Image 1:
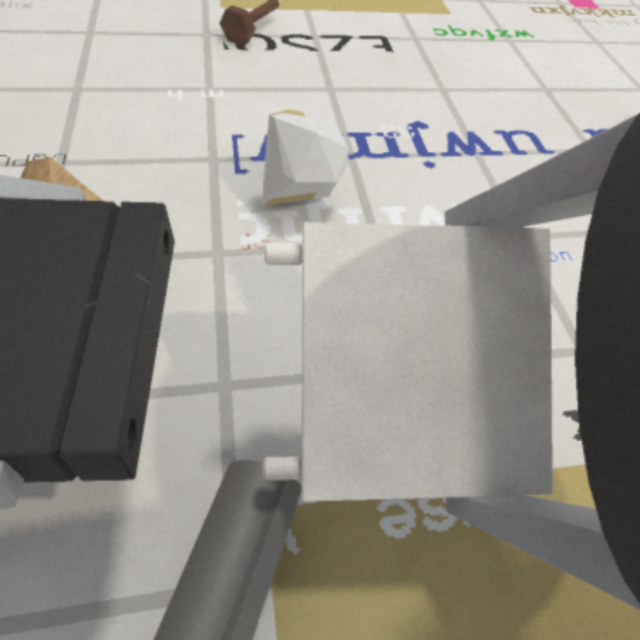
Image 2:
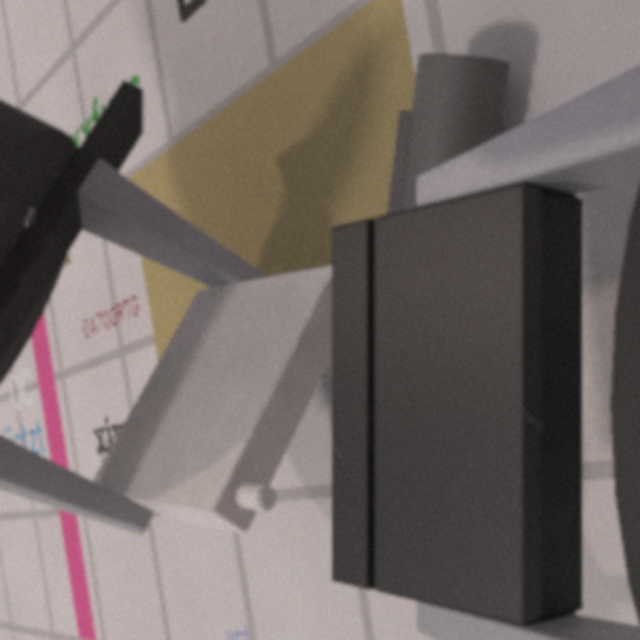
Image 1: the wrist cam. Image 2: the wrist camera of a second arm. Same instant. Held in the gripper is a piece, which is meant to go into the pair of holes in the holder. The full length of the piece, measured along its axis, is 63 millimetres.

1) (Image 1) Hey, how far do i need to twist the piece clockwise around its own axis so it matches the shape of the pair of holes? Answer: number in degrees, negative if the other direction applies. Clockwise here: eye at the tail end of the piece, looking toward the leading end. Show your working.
Across its leading end, its midline runs from (263, 479) to (264, 243)
Matched to the pair of holes, that would run from (258, 473) to (268, 270)
So it's rolled about 32° anticlockwise
Answer: 32

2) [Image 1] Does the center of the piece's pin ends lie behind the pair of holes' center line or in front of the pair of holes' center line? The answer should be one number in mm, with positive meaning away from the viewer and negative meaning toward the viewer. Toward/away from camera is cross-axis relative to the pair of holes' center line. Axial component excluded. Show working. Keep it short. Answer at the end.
Image 1: leading end at (264, 360), pair of holes at (151, 328)
Image 2: leading end at (318, 394), pair of holes at (358, 403)
Let g be the gap along the axis, d the offset away from image 1's camera, and s the offset downward in image 1
s ≈ 6.7 mm
In image 1 it looks 22.6 mm out along the axis: 0.97 g + 0.24 d - 0.01 s = 22.6
In image 2 it looks 7.7 mm out along the axis: 0.67 g - 0.62 d - 0.41 s = 7.7
Solving: g = 21.7 mm, d = 6.6 mm
Answer: 6.6

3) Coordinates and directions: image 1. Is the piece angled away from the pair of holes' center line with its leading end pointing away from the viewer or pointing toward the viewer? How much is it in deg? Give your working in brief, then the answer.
Leading end at (264, 360)
50 mm back along its center line: (490, 360)
If it were straight, that would be at (490, 360)
The difference has a component of 0.0 px away from the viewer
At about 1.37 px/mm, that's 0.0 / 1.37 = 0.0 mm
Its tail end leans asin(0.0 / 50) = 0° that way
Answer: 0°

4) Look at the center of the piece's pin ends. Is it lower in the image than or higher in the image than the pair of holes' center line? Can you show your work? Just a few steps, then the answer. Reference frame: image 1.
Leading end at (264, 360), pair of holes at (151, 328)
Gap along the axis ≈ 21.7 mm
Pushed straight in, it lands at (159, 360)
Its miss has a component of 32.5 px toward the bottom of the picture
Scale that way ≈ 4.87 px/mm
Offset = 32.5 / 4.87 = 6.7 mm
Answer: lower

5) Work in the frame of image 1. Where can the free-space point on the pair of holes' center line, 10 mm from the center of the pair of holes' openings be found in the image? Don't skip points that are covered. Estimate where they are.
(203, 328)

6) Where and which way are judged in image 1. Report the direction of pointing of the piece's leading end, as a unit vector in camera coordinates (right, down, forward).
[-0.99, 0.00, -0.11]

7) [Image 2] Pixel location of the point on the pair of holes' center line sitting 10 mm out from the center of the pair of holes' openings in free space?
(320, 403)

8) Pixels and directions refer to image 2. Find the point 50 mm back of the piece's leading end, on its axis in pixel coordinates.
(184, 395)

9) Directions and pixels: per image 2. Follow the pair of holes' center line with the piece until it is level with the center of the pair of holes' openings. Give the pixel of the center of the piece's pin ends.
(397, 392)
